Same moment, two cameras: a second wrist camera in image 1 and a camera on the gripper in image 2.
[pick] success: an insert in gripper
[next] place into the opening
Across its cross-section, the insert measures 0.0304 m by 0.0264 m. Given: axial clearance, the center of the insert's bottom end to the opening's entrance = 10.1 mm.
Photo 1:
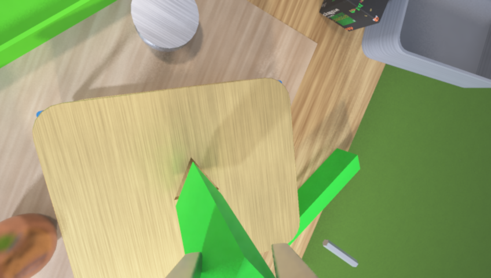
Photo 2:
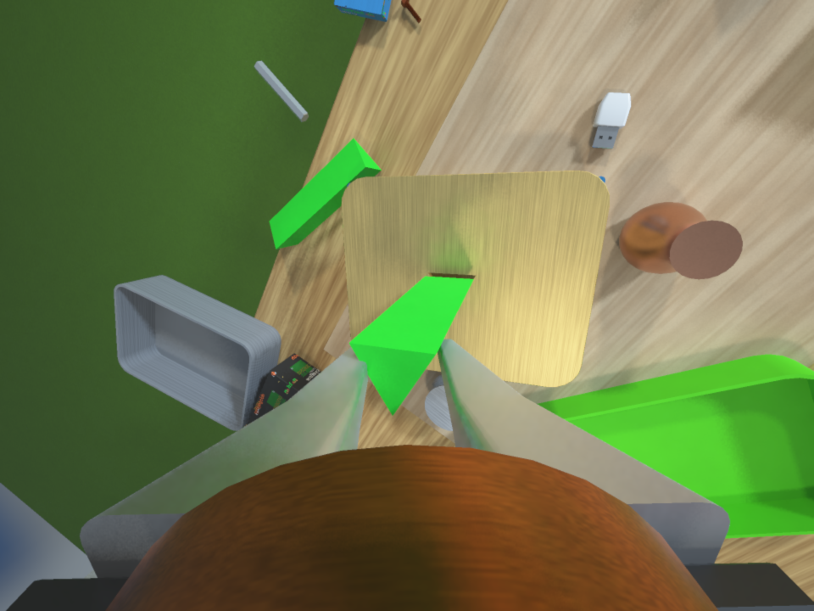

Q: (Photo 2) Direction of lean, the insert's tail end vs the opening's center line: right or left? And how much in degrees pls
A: 0°
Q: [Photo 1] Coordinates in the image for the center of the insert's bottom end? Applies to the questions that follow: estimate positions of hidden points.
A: (197, 187)
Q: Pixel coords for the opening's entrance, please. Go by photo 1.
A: (195, 182)
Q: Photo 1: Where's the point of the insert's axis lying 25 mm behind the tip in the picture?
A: (204, 202)
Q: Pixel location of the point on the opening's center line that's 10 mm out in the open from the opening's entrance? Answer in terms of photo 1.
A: (197, 187)
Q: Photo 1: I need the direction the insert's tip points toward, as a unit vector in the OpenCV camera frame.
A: [-0.32, -0.17, 0.93]
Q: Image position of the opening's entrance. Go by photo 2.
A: (451, 287)
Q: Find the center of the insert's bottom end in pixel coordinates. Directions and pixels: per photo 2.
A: (448, 291)
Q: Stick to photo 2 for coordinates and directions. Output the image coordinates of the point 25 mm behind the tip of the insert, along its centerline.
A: (440, 303)
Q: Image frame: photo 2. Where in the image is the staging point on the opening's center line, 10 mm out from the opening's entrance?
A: (448, 291)
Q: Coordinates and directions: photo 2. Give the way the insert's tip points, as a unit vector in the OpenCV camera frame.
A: [0.30, -0.30, 0.90]
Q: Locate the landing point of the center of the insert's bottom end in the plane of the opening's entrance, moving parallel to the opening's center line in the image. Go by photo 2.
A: (451, 287)
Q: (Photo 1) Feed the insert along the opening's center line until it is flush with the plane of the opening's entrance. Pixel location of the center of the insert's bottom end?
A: (195, 182)
